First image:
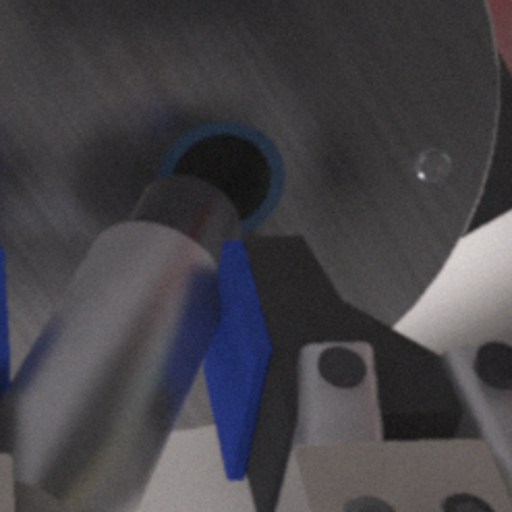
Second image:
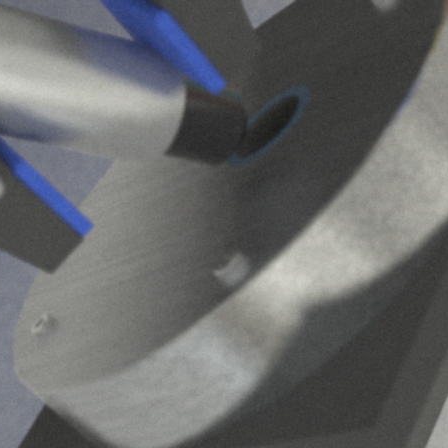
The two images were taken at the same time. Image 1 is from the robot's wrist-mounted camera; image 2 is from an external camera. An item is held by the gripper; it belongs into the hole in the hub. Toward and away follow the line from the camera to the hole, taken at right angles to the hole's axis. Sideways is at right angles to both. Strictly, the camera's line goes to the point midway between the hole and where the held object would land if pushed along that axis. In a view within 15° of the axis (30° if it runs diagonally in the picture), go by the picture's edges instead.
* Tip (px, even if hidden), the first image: (194, 207)
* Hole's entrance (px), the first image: (221, 180)
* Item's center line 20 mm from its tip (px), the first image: (139, 313)
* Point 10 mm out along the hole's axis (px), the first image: (238, 211)
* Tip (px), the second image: (229, 127)
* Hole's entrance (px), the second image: (267, 126)
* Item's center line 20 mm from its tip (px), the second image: (116, 98)
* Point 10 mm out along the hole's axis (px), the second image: (222, 80)
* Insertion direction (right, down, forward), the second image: [0.70, 0.64, 0.33]
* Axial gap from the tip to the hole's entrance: 0.48 cm
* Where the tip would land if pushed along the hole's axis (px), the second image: (250, 148)
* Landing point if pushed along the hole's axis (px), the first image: (187, 192)

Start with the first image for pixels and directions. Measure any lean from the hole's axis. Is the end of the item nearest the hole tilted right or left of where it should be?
right

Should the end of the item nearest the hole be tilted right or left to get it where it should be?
left

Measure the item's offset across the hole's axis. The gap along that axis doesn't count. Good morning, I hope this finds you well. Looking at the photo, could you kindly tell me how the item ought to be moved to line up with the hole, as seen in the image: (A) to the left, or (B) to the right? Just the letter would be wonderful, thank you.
B

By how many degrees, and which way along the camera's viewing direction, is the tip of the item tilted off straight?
2.2° toward the camera

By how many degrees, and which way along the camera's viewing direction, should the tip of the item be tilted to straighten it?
2.2° away from the camera

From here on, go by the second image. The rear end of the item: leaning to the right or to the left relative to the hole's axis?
Left

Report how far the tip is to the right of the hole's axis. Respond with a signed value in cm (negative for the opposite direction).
-0.41

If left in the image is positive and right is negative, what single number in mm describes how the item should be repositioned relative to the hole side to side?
-4.1 mm
